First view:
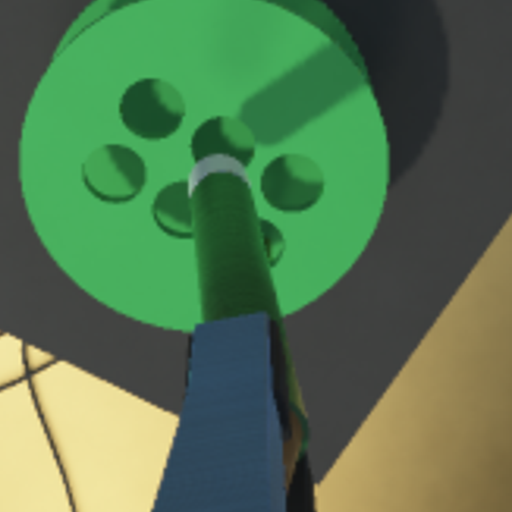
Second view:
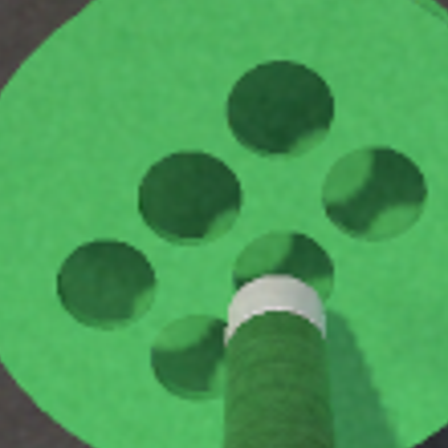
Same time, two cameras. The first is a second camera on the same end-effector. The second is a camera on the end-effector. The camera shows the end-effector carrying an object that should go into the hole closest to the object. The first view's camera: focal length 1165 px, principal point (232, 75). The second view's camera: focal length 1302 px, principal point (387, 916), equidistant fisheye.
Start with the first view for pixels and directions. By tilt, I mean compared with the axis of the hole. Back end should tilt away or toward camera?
away
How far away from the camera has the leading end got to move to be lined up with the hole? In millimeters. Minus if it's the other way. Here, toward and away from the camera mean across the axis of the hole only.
-1.1
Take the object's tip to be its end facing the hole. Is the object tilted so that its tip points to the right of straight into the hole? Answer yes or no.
no
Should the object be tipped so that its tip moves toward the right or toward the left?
Its tip should move toward the right.
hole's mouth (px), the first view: (223, 146)
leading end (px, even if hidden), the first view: (218, 181)
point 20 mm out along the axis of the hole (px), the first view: (221, 174)
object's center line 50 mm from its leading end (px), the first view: (231, 257)
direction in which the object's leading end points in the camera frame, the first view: [-0.07, -0.26, 0.96]
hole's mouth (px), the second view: (283, 277)
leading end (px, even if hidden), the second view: (276, 315)
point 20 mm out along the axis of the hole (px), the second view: (280, 315)
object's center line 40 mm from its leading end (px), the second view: (279, 435)
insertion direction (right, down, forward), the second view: [-0.04, -0.74, 0.67]
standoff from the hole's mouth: 22.8 mm
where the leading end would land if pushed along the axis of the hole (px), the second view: (279, 272)
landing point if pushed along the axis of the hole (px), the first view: (220, 150)
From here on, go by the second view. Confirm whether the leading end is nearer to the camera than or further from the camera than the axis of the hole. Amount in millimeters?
nearer, 1.1 mm
